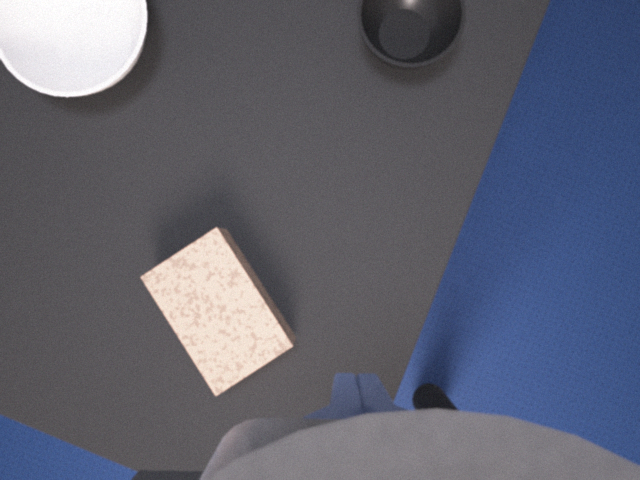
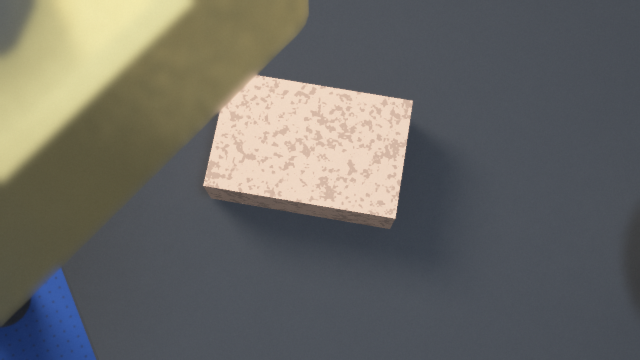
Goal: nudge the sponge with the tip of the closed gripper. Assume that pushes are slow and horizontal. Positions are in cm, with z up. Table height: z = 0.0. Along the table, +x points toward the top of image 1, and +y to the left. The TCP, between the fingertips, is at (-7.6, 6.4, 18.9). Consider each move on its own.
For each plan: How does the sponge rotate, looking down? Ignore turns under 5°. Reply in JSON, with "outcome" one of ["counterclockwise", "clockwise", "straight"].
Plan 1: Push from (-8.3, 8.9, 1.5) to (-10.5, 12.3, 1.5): {"outcome": "clockwise"}
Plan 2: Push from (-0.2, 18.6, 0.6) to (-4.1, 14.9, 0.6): {"outcome": "clockwise"}
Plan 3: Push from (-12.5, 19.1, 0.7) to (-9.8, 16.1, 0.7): {"outcome": "counterclockwise"}
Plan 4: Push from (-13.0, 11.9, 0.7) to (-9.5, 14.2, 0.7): {"outcome": "straight"}
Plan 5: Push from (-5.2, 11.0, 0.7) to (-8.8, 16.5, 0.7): {"outcome": "clockwise"}
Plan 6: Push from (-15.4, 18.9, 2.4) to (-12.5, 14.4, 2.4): {"outcome": "counterclockwise"}
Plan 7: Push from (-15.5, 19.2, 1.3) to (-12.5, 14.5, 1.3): {"outcome": "counterclockwise"}
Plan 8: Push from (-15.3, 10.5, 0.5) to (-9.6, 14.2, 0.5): {"outcome": "straight"}
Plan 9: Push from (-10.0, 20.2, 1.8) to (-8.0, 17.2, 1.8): {"outcome": "straight"}
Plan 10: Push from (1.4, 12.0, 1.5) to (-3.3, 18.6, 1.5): {"outcome": "counterclockwise"}
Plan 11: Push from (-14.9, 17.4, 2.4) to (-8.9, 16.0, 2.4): {"outcome": "counterclockwise"}
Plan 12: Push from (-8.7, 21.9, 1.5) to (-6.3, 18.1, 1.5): {"outcome": "clockwise"}
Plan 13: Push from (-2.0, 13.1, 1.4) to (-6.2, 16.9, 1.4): {"outcome": "counterclockwise"}
